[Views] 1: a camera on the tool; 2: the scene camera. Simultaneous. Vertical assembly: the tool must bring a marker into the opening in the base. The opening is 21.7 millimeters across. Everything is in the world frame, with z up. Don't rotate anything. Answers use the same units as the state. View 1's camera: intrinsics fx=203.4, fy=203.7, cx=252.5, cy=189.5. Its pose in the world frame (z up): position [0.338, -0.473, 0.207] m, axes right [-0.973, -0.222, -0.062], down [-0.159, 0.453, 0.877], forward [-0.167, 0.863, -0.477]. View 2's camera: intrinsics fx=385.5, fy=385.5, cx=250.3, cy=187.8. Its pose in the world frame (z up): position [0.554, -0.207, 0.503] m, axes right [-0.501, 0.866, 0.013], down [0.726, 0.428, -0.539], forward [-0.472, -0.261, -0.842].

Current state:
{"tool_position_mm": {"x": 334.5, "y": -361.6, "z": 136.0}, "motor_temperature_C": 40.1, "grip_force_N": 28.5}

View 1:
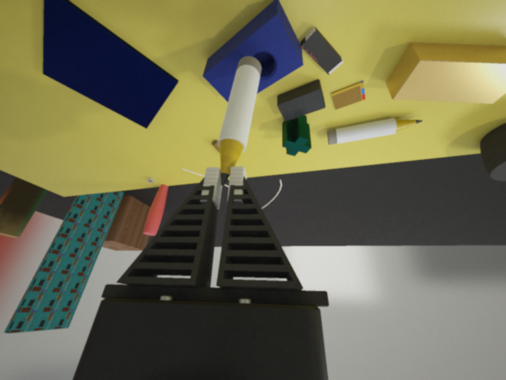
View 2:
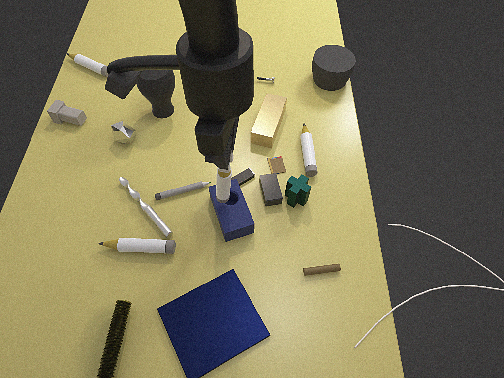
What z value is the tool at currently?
136.0
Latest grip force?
28.5 N
